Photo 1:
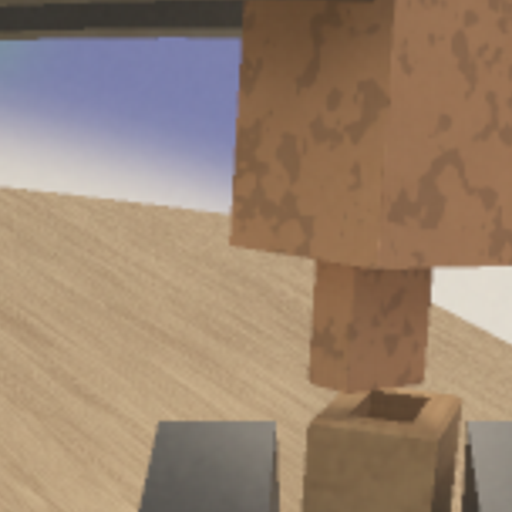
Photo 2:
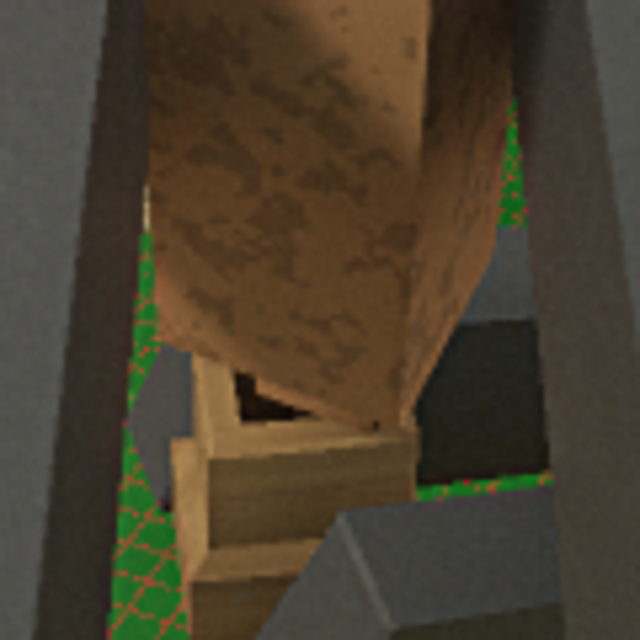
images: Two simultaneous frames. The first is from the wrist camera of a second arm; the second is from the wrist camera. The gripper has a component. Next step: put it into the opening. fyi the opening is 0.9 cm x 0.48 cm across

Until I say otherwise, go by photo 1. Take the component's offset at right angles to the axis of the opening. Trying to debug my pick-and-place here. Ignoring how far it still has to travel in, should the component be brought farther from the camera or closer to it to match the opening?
Farther
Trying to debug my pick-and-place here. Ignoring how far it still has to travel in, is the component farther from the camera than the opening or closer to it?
Closer
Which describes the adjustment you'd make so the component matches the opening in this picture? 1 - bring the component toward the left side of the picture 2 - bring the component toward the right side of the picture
2
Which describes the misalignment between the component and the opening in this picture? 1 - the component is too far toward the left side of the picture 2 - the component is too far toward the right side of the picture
1
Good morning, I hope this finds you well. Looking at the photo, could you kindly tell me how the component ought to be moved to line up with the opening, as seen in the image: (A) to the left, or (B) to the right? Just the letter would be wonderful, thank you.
B
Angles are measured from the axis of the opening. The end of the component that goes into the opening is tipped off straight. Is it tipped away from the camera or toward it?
toward
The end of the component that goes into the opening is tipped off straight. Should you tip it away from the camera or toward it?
away
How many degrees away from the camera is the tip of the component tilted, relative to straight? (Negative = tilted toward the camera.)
-1.6°
